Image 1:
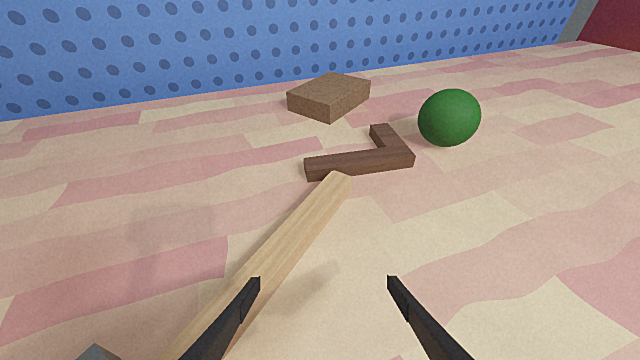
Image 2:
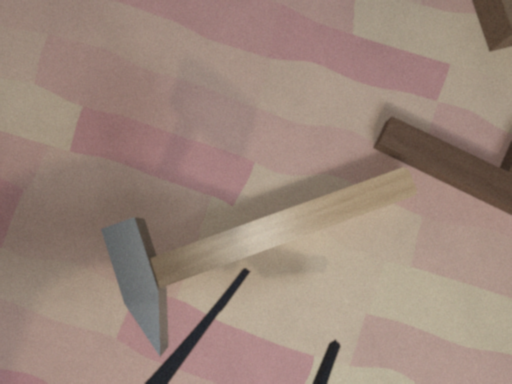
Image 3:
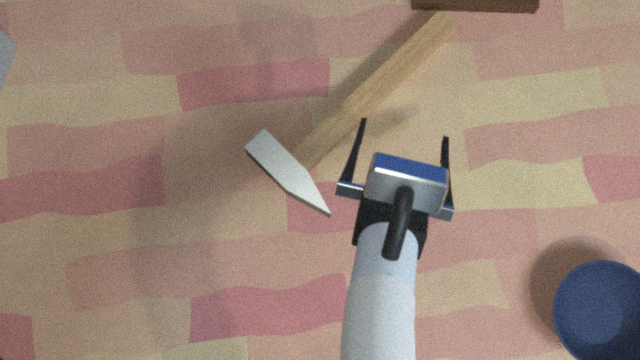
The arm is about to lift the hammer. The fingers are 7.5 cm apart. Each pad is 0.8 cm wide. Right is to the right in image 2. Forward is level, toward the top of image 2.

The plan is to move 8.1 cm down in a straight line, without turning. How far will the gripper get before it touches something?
About 4.9 cm
